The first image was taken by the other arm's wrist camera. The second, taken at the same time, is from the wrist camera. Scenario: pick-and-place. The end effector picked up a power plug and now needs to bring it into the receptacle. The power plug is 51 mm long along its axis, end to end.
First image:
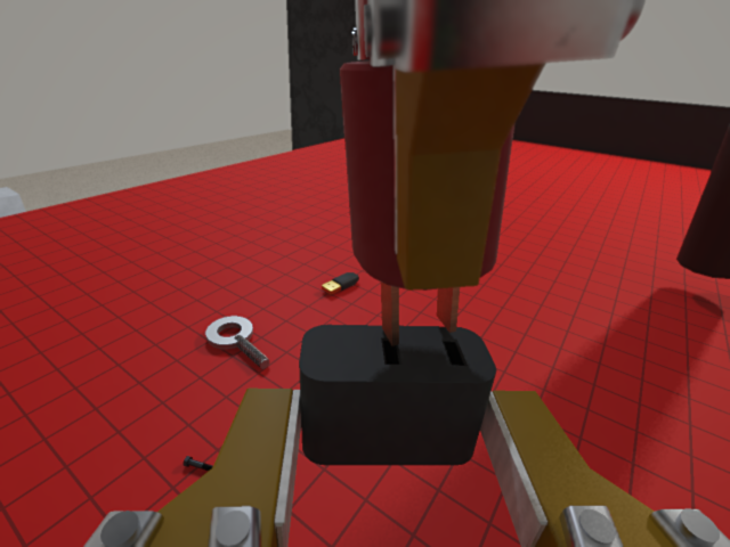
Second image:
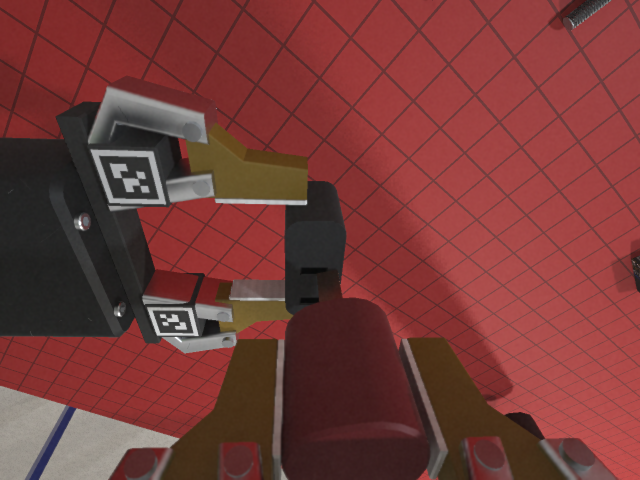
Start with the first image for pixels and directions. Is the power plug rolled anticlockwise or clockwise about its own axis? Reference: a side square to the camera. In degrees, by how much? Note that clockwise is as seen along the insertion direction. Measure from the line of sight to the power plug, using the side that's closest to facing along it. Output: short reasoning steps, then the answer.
Across its tip, its midline runs from (387, 338) to (449, 323)
Square to the camera, that would run from (385, 329) to (453, 332)
So it's rolled about 25° anticlockwise
So: 25° anticlockwise
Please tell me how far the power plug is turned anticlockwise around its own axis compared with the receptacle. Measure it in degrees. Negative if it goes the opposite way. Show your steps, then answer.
Across its tip, its midline runs from (387, 338) to (449, 323)
Matched to the receptacle, that would run from (385, 333) to (452, 328)
So it's rolled about 14° anticlockwise
So: 14
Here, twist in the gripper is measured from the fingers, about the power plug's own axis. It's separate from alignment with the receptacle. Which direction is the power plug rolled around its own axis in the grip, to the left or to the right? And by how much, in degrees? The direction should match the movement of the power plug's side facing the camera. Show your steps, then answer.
Across its tip, its midline runs from (387, 338) to (449, 323)
Square in the fingers, that would run from (385, 333) to (452, 328)
So it's rolled about 14° to the right
So: 14° right
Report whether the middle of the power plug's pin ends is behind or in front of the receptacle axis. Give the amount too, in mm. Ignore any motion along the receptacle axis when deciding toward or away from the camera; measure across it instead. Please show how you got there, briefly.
The first image: tip at (418, 330), receptacle at (422, 351)
The second image: tip at (331, 288), receptacle at (313, 286)
Let g be the gap along the axis, d the offset away from the first image's camera, and s the offset to the right in the first image
s ≈ -1.4 mm
In the first image it looks 4.0 mm out along the axis: 0.78 g + 0.63 d + 0.01 s = 4.0
In the second image it looks 5.6 mm across the axis (right is positive): 0.94 d - 0.35 s = 5.6
Solving: g = 0.8 mm, d = 5.4 mm
So: 5.4 mm behind
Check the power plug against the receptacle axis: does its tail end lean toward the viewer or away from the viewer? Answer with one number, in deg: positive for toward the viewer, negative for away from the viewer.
2
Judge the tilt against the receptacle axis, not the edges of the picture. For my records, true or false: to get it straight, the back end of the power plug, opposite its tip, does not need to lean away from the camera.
False
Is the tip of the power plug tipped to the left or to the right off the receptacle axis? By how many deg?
5° right
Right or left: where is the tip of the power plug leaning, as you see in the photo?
right
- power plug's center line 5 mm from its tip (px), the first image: (419, 311)
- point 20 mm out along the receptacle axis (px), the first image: (436, 262)
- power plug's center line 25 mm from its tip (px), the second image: (340, 353)
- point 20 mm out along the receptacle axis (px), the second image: (316, 340)
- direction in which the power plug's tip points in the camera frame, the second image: [-0.04, -0.51, 0.86]
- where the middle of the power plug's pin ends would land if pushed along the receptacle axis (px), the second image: (330, 286)
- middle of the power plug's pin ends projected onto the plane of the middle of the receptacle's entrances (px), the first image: (418, 333)
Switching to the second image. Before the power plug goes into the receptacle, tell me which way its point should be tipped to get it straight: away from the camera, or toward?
Toward
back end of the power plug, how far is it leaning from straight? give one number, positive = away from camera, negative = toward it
-6°
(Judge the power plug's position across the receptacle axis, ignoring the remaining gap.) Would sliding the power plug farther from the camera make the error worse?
Yes
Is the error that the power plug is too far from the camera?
Yes
